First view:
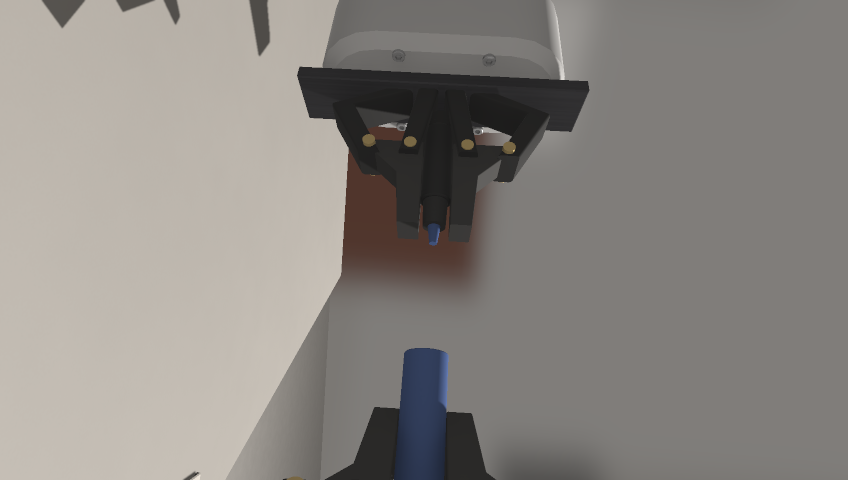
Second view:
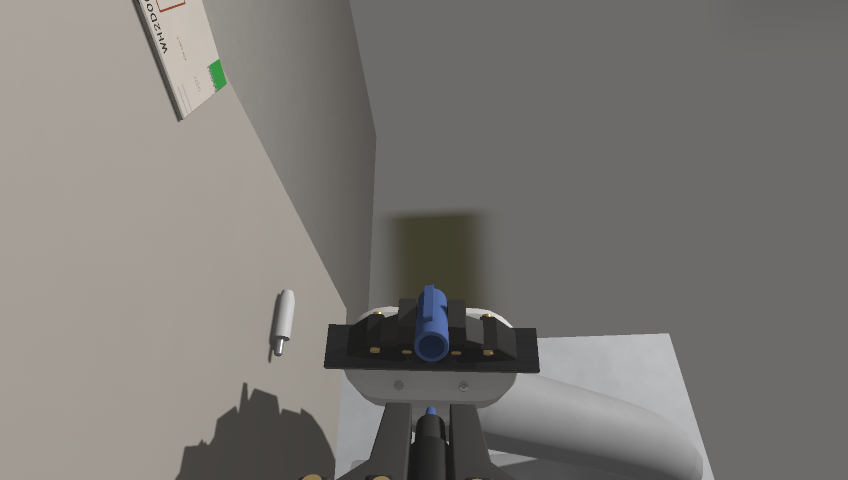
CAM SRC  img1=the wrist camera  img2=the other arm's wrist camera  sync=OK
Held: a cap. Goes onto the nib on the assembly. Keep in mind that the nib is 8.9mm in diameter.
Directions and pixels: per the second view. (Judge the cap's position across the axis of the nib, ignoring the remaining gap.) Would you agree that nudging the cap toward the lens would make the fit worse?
No

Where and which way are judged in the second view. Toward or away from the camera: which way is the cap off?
Away from the camera

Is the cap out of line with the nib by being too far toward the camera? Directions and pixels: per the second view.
No
